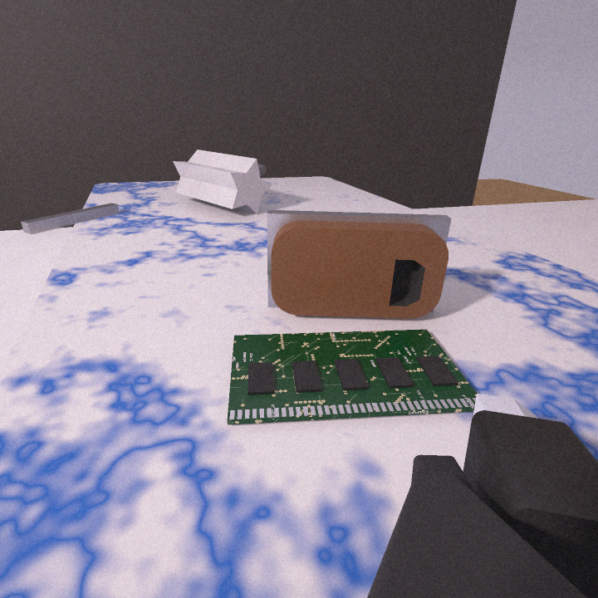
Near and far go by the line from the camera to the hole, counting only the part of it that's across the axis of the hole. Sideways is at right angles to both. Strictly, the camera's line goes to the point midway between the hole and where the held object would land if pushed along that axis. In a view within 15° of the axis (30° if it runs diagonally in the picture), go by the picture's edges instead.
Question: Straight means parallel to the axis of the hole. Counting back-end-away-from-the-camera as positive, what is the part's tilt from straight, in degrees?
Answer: -18.2 degrees
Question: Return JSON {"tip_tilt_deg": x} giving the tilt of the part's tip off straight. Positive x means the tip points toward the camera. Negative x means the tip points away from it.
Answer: {"tip_tilt_deg": -18.2}
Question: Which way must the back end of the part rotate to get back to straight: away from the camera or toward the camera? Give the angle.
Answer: Away from the camera, 18.2°
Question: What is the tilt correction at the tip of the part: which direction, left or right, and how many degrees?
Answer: Left, 3.4°
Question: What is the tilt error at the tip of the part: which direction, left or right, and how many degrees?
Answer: Right, 3.4°
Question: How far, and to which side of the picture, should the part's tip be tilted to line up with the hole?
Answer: 3.4° to the left
